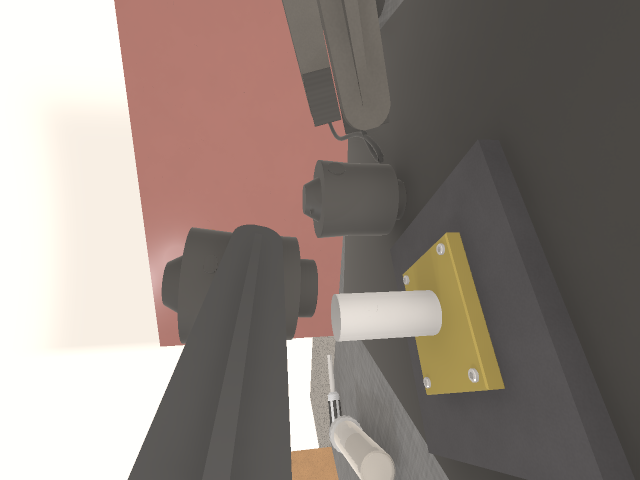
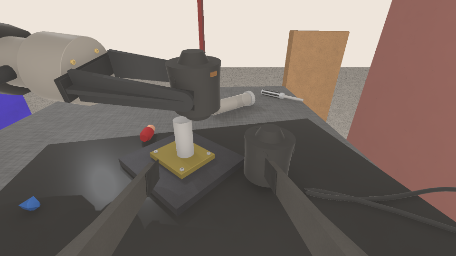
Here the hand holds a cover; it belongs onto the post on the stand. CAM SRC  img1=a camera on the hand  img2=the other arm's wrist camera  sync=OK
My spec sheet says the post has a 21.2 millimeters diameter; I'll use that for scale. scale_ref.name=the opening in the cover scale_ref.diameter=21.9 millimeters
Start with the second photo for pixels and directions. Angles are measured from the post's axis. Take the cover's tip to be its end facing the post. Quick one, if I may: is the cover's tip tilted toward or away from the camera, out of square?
Away
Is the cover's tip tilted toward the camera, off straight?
No.
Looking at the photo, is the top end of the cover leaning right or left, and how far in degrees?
Left, 2°
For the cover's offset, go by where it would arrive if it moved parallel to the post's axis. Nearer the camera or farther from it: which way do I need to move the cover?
Farther from it.
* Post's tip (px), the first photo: (335, 317)
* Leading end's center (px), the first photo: (312, 288)
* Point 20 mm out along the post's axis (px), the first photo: (291, 319)
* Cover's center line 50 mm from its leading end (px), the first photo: (207, 284)
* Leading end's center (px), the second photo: (198, 114)
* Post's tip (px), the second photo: (182, 119)
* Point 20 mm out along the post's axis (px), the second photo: (180, 103)
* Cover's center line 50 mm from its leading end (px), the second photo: (194, 69)
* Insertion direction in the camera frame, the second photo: [-0.01, 0.89, 0.46]
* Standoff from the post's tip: 0.83 cm
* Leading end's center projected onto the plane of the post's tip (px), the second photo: (198, 121)
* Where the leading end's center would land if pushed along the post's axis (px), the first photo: (328, 287)
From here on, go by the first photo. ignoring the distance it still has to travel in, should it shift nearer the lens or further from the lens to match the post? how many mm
nearer the lens, 14.1 mm
